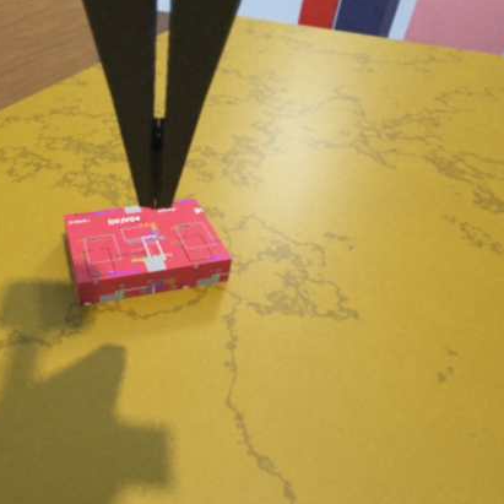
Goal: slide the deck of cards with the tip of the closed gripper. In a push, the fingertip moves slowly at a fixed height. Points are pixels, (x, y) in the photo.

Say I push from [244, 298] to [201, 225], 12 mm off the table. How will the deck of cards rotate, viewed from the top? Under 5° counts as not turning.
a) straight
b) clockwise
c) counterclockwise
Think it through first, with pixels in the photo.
In the photo, it goes mostly up.
The center of mass is at [143, 246].
The push's line passes right of the center of mass.
Pushing up, right of the center of mass, turns it counterclockwise.
Answer: c
